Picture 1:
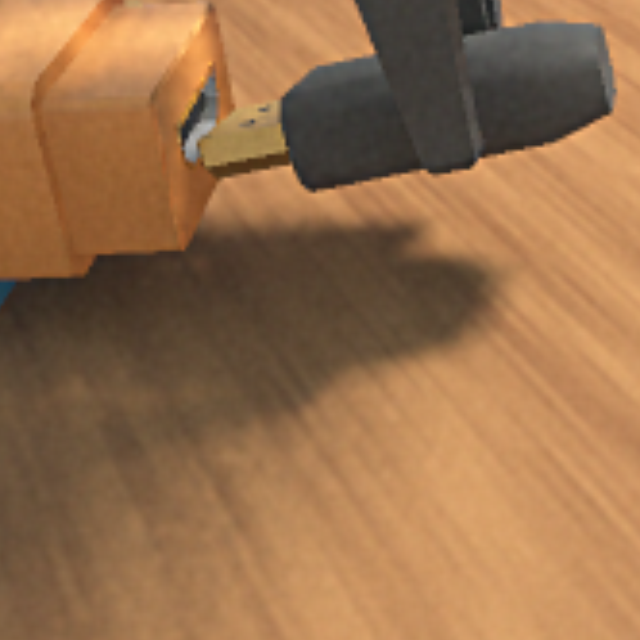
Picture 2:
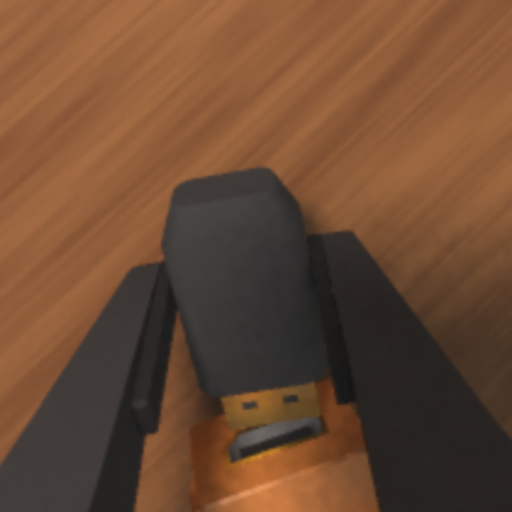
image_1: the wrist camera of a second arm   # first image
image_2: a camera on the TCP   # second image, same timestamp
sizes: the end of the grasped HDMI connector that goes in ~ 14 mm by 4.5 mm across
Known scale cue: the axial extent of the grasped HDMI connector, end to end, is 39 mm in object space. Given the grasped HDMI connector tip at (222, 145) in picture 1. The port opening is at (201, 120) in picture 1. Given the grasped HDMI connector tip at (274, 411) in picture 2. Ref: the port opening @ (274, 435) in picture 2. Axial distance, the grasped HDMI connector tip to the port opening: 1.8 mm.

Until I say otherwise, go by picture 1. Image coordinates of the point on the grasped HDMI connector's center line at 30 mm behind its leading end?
(513, 86)
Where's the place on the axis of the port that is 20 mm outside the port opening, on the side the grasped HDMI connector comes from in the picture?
(402, 112)
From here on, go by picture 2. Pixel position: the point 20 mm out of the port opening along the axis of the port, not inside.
(245, 312)
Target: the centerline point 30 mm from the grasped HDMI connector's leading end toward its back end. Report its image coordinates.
(236, 245)
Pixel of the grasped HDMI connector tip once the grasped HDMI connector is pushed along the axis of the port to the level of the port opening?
(277, 422)
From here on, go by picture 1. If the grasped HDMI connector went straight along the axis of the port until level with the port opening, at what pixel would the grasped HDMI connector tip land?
(203, 146)
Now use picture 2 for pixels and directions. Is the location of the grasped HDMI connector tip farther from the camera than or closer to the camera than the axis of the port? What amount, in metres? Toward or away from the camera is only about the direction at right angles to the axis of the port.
farther, 0.0024 m
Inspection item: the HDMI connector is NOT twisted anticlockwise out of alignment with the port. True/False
True
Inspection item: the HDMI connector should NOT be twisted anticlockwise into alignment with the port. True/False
False
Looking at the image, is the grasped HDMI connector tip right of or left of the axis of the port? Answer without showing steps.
right
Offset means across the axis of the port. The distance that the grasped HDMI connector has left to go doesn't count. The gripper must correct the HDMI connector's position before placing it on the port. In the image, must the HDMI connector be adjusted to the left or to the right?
To the left
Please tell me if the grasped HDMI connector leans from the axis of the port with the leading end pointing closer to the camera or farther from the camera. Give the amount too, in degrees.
farther, 9.7°
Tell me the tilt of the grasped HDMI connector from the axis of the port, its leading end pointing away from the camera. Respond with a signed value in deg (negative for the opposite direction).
+9.7
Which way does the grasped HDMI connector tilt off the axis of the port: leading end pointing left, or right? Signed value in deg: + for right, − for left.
-0.1
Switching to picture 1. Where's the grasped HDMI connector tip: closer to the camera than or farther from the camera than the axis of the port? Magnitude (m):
farther, 0.0001 m
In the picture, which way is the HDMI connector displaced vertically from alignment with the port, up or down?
Down
